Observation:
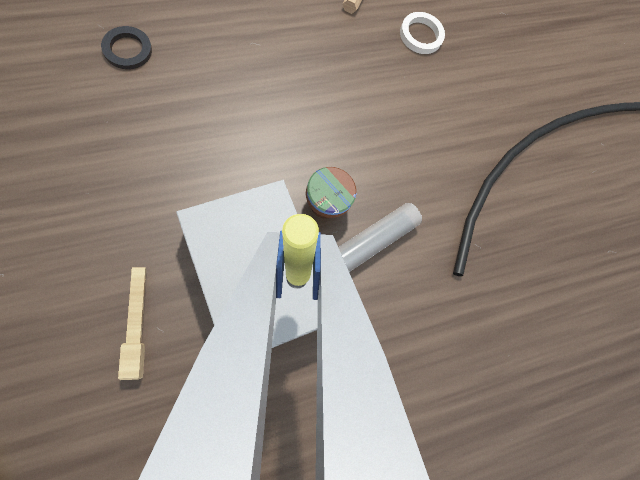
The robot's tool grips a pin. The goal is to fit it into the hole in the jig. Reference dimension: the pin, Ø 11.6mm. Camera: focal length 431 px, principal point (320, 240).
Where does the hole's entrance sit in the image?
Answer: (297, 278)
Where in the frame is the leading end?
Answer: (298, 273)
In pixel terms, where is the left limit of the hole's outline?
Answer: (286, 277)
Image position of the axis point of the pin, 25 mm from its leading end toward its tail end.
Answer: (298, 260)
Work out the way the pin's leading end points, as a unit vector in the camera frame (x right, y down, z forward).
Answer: [-0.06, 0.28, 0.96]
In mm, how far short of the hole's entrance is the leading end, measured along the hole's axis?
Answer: Unclear when looking along the axis: about 18 to 43 mm. A side view would settle it.
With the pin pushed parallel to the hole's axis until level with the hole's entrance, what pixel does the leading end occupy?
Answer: (290, 287)
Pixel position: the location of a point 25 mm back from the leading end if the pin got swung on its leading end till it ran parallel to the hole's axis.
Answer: (305, 261)
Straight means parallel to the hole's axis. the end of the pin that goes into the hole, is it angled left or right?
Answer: right
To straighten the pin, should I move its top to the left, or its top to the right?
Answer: Top to the right
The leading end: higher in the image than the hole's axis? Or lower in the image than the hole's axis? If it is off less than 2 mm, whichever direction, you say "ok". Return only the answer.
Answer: lower
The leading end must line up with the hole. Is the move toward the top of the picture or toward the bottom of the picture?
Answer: up
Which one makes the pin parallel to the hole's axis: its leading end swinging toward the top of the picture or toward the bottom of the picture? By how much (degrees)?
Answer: 0°
